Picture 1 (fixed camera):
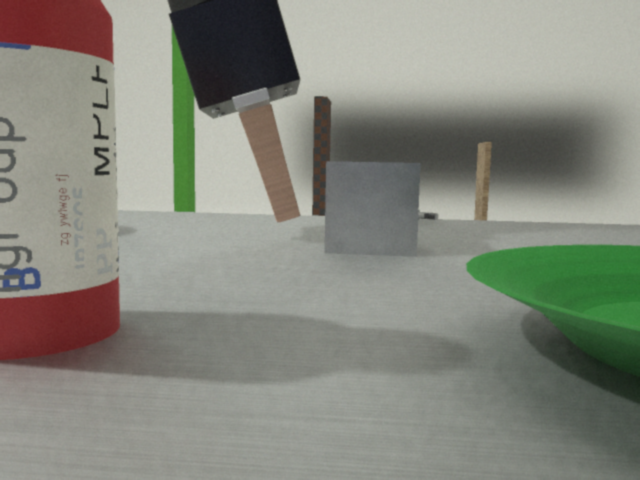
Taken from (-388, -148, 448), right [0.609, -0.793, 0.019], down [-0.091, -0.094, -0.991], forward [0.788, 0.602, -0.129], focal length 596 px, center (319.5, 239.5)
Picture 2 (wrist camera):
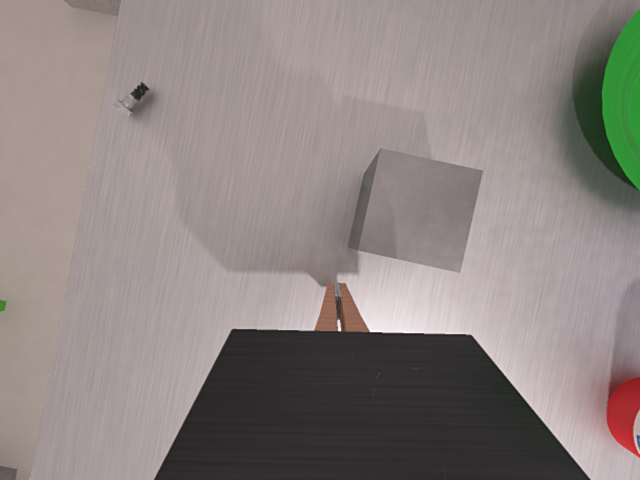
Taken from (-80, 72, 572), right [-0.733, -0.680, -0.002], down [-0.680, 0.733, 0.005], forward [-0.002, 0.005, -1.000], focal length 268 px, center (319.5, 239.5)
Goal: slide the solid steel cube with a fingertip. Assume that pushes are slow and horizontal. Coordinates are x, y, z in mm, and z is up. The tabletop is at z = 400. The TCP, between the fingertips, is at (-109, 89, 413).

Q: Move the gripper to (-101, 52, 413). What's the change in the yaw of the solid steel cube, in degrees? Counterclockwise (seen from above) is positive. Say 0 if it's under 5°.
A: -9
